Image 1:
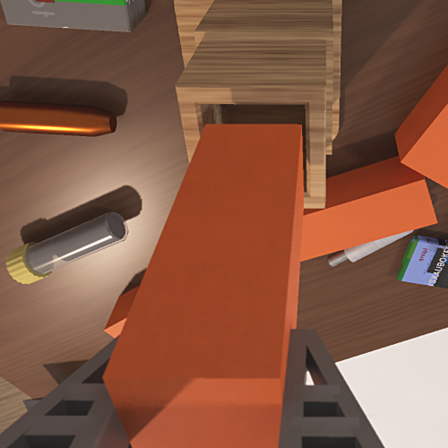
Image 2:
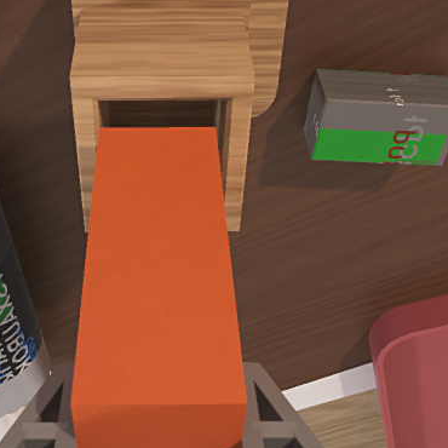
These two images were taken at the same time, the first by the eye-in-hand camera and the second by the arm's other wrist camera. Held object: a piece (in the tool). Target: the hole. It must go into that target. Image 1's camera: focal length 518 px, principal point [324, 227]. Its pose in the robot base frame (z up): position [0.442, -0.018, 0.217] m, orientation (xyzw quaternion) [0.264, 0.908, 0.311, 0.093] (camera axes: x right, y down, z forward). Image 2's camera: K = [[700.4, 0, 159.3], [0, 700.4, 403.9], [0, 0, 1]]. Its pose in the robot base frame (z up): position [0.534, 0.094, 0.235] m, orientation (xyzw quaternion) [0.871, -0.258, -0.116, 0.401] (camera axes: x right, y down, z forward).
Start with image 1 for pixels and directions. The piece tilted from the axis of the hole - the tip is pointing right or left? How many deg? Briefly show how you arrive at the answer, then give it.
Tip at [257, 165]
50 mm back along its center line: [225, 320]
If it were straight, that would be at [225, 321]
The difference has a component of 0.0 px right
At about 6.05 px/mm, that's 0.0 / 6.05 = 0.0 mm
Its rear end leans asin(0.0 / 50) = 0° that way
Final answer: 0°
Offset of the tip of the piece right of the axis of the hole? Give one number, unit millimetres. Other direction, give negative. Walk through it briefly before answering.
Tip at [257, 165], hole at [256, 152]
Gap along the axis ≈ 6.5 mm
Pushed straight in, it lands at [260, 152]
Its miss has a component of 3.8 px right
Scale that way ≈ 3.99 px/mm
Offset = 3.8 / 3.99 = 1.0 mm
Final answer: +1.0
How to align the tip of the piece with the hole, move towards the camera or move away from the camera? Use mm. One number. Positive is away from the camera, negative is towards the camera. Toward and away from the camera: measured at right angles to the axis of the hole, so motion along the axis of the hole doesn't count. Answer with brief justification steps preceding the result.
Image 1: tip at [257, 165], hole at [256, 152]
Image 2: tip at [157, 179], hole at [162, 162]
Let g be the gap along the axis, d the offset away from image 1's camera, and s the offset to the right in image 1
s ≈ 1.0 mm
In image 1 it looks 3.0 mm out along the axis: 0.51 g + 0.86 d - 0.01 s = 3.0
In image 2 it looks 3.3 mm out along the axis: 0.5 g - 0.83 d - 0.23 s = 3.3
Solving: g = 6.5 mm, d = -0.3 mm
Final answer: +0.3
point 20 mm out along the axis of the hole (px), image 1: [246, 197]
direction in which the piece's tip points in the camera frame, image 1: [0.00, -0.61, 0.79]
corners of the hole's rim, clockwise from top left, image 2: [97, 103], [227, 102], [219, 213], [105, 214]
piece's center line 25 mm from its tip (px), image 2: [158, 256]
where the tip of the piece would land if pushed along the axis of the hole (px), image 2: [157, 162]
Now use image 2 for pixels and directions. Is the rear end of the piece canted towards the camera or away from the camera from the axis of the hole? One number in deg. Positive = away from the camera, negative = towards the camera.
0
